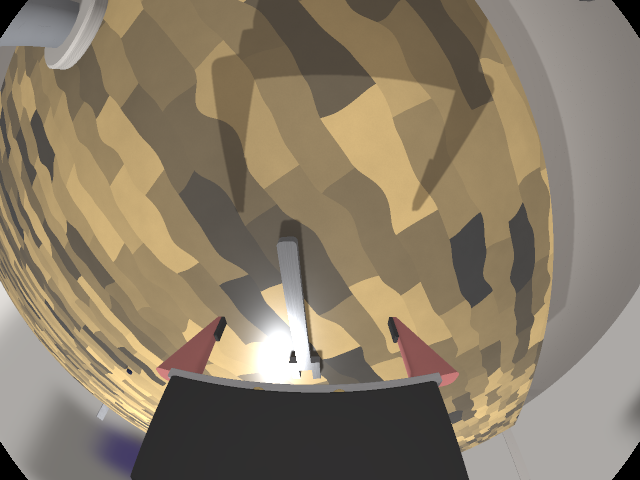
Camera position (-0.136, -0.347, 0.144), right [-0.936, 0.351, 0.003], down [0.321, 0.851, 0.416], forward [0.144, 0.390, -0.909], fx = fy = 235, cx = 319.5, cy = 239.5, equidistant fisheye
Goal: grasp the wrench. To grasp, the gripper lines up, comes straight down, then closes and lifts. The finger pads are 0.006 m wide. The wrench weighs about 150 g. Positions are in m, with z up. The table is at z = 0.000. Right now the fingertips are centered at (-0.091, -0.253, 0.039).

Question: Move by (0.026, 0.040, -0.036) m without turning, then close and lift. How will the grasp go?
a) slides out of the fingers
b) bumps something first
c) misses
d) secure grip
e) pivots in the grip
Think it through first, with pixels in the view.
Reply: Open fingertips: (240, 328) and (358, 330)
Their height above the table: 0.003 m
Way in: clear.
The fingers overlap it by 0.005 m from their tips.
Width at the pads: 0.012 m
Once gripped, the pads press on it head-on.
Weight: about 150 g
Center of mass: (299, 331), 0.001 m horizontally from the middle of where it's gripped
The pads can hold that.
Answer: d

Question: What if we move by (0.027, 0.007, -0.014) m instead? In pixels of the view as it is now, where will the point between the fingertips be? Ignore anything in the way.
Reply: (275, 324)

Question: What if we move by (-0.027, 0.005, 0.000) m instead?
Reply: (349, 317)

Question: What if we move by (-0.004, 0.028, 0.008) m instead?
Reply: (327, 357)

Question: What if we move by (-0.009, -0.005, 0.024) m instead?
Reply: (314, 343)
